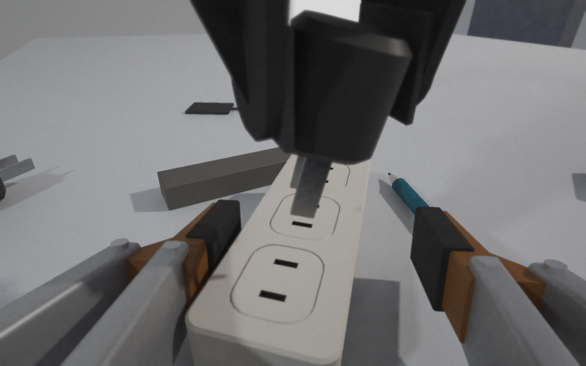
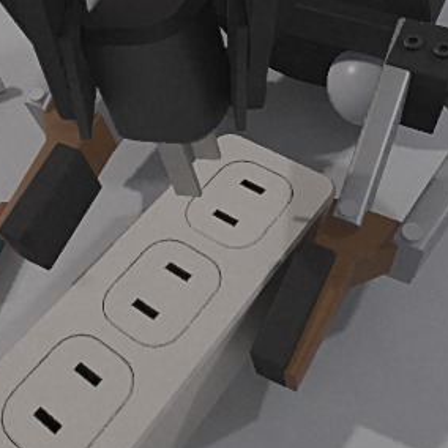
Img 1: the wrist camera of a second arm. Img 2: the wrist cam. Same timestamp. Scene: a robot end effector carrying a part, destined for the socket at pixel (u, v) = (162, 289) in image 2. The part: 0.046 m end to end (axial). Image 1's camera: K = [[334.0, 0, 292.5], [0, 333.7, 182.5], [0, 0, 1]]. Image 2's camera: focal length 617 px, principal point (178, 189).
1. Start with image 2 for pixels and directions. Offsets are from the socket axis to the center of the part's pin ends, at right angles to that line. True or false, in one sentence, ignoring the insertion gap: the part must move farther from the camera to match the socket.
False, it must not move farther from the camera.
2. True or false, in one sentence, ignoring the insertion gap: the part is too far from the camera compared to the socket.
True, it is too far from the camera.
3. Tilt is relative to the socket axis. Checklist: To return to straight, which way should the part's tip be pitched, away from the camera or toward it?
The tip should be pitched 9° away from the camera.
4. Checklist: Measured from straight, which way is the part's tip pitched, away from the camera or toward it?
The tip is pitched 9° toward the camera.
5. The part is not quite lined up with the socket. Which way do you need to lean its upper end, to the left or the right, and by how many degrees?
To the right, 8°
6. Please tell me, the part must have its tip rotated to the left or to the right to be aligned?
To the left.
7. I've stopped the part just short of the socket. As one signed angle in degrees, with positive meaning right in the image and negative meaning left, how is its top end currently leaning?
-8°
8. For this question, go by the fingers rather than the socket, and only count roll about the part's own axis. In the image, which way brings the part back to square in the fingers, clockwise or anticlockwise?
anticlockwise
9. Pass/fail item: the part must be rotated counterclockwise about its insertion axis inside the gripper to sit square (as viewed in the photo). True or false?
True
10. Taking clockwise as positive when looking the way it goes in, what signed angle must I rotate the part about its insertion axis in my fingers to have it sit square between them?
-25°
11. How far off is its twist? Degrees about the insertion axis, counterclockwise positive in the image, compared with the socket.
+16
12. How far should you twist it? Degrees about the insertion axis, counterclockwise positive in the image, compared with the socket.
-16
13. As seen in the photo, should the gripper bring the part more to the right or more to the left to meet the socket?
It should bring it more to the left.
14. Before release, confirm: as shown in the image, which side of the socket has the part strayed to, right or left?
Right
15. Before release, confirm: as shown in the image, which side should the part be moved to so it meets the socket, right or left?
Left
